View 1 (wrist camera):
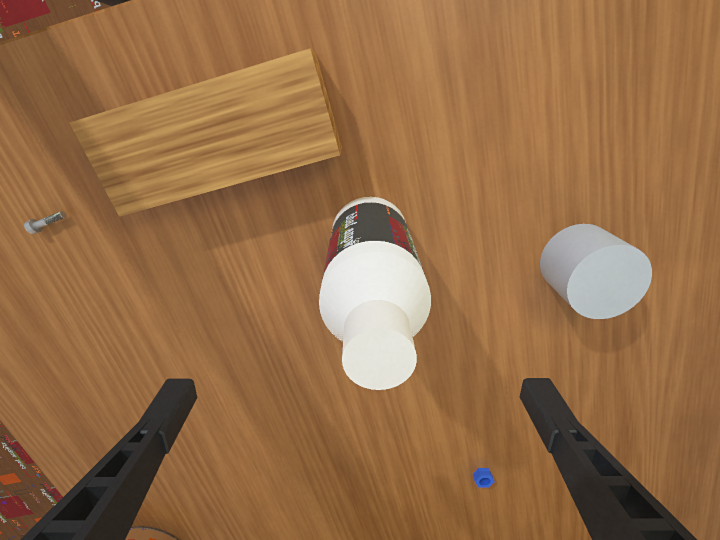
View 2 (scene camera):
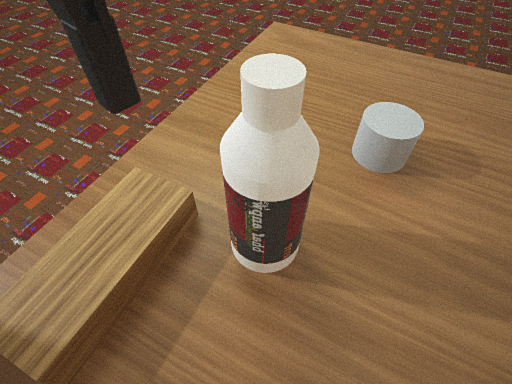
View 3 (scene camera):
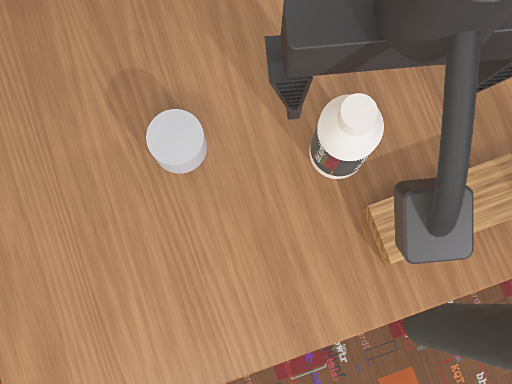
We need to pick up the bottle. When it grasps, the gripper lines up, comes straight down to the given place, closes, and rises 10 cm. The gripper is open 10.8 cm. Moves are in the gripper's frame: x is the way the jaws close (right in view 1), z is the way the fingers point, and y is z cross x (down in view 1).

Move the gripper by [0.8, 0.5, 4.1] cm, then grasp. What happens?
It's held firmly, and lifts cleanly.

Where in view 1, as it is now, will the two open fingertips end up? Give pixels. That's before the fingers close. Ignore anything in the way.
[251, 334] and [501, 333]

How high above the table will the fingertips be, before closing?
12.1 cm
